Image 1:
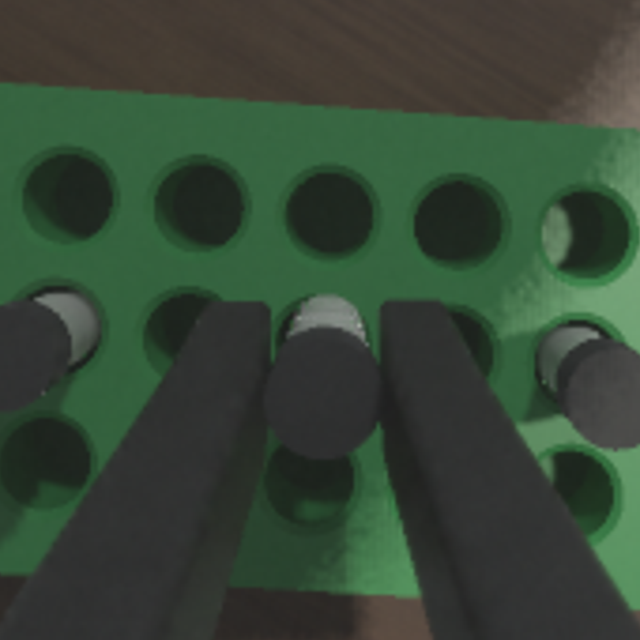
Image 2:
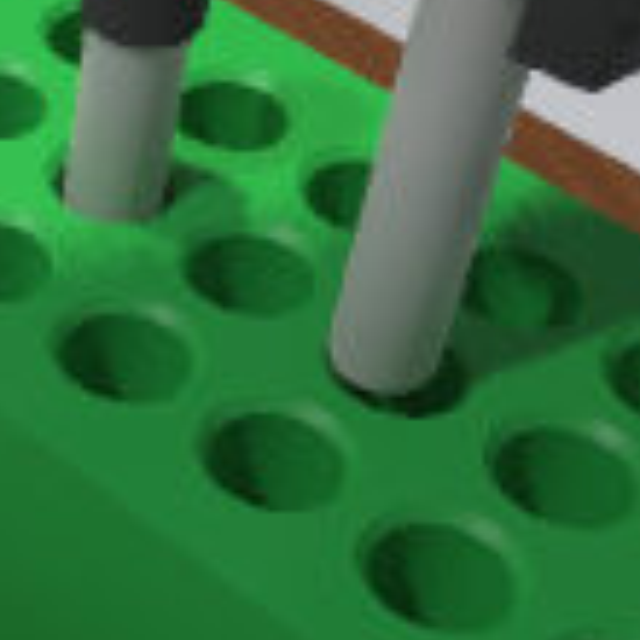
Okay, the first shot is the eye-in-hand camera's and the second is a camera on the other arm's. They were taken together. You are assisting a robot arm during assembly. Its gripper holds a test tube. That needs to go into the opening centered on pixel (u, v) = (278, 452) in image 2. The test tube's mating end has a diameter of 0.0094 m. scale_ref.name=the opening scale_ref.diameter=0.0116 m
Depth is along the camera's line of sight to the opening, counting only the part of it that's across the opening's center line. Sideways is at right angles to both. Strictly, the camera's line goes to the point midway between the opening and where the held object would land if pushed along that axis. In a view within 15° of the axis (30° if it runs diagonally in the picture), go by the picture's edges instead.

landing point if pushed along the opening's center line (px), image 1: (327, 330)
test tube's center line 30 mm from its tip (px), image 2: (464, 69)
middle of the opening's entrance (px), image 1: (328, 217)
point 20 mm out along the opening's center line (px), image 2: (325, 271)
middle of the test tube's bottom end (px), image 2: (380, 360)
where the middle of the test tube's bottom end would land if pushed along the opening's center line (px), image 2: (377, 369)
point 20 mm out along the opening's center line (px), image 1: (325, 223)
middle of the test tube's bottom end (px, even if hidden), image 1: (327, 331)

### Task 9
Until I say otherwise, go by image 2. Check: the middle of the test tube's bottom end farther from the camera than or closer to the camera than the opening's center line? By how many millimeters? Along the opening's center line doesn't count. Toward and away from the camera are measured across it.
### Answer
farther, 13 mm

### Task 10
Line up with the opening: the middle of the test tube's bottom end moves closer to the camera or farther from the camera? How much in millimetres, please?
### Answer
closer, 13 mm
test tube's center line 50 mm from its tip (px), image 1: (324, 395)

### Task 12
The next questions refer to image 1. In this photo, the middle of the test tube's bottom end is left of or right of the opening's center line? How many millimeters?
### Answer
0 mm
